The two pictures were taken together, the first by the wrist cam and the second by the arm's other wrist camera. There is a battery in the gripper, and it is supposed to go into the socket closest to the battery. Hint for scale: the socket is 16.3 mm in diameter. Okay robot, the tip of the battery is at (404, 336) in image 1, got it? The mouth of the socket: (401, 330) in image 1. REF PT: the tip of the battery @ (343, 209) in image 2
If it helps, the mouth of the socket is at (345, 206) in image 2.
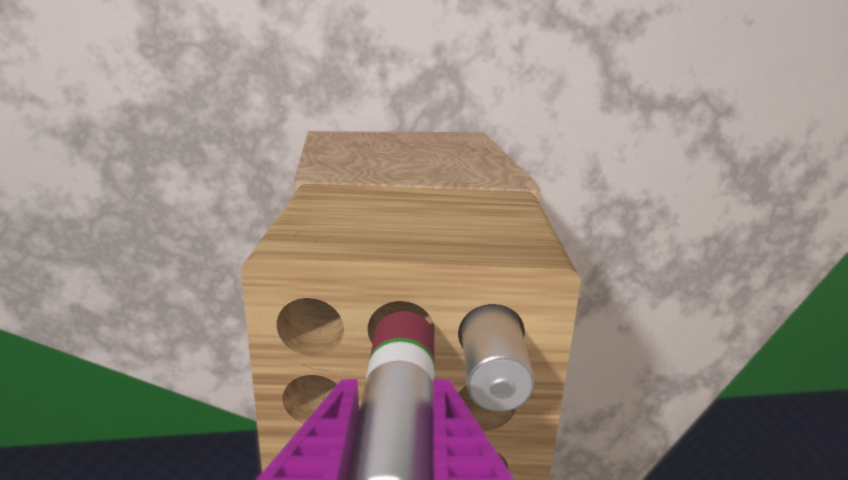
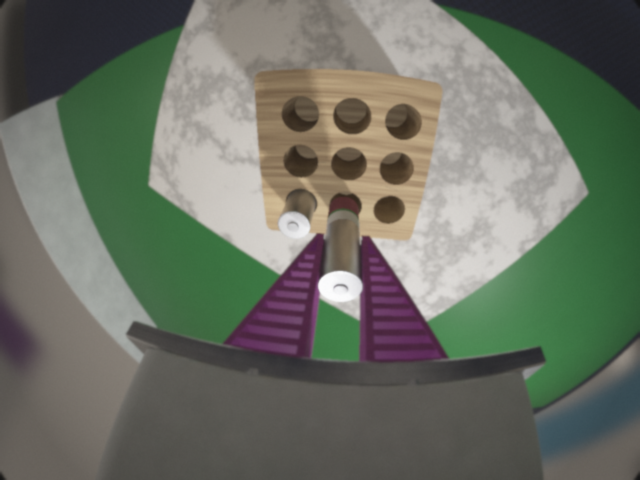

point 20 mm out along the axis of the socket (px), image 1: (396, 381)
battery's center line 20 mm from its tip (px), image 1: (399, 390)
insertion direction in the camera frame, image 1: [0.00, -0.39, 0.92]
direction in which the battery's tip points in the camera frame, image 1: [0.01, -0.39, 0.92]
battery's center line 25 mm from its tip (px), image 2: (342, 240)
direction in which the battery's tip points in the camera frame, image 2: [0.09, -0.60, 0.79]
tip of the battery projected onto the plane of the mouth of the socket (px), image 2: (343, 206)
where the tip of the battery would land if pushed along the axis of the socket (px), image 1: (405, 329)
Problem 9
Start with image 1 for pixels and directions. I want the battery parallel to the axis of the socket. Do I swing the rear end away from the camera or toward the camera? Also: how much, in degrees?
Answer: 0 degrees
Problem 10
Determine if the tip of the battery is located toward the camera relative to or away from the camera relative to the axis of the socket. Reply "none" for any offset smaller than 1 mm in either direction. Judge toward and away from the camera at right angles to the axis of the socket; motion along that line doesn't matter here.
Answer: none
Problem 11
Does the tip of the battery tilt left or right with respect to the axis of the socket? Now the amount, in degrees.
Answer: 1 degree right
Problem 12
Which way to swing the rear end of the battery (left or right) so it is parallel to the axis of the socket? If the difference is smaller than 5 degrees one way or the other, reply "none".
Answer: none
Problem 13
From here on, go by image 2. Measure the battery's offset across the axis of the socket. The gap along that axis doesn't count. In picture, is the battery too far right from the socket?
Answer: No
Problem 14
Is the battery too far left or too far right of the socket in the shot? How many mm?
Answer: Left, 1.0 mm
